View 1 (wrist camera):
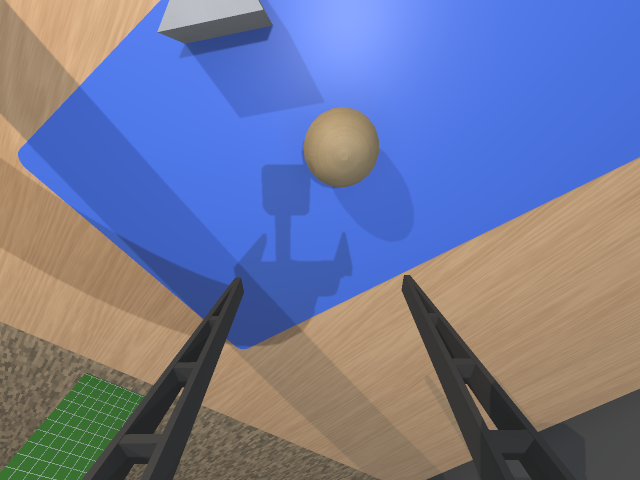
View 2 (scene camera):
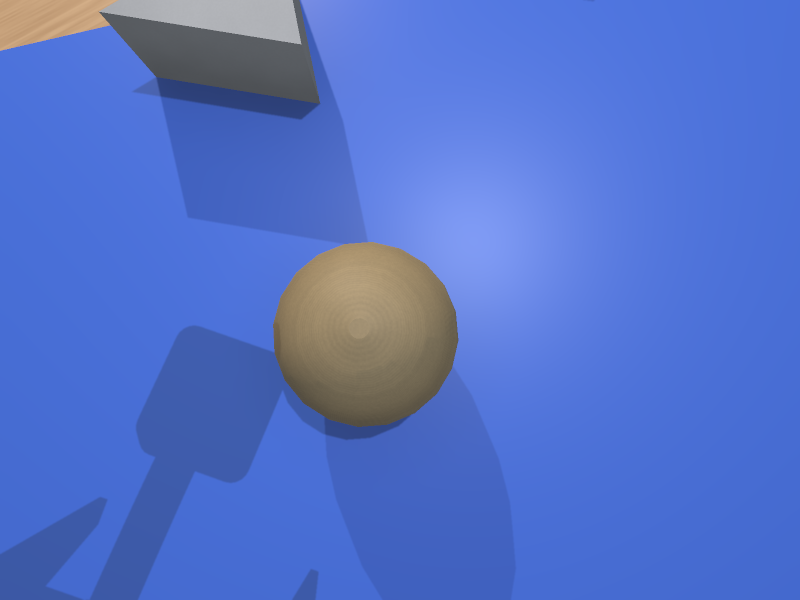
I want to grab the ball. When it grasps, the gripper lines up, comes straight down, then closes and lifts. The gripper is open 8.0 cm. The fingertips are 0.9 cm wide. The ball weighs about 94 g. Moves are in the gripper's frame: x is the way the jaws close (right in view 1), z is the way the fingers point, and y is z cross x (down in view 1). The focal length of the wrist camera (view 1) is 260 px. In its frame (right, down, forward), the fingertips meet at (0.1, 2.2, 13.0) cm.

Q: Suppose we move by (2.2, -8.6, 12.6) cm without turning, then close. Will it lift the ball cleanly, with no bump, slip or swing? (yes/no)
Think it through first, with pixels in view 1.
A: Open fingertips: (296, 93) and (400, 91)
Their height above the table: 4.7 cm
Way in: clear.
Between the pads: nothing. They close 0.9 cm to the side of it.
Answer: no

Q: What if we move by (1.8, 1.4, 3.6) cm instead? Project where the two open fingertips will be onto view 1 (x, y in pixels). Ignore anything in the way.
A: (288, 266) and (411, 264)

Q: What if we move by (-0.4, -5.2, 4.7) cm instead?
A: (243, 159) and (384, 156)

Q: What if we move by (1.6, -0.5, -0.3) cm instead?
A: (272, 280) and (439, 278)

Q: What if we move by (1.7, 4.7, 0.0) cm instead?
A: (284, 348) and (420, 346)
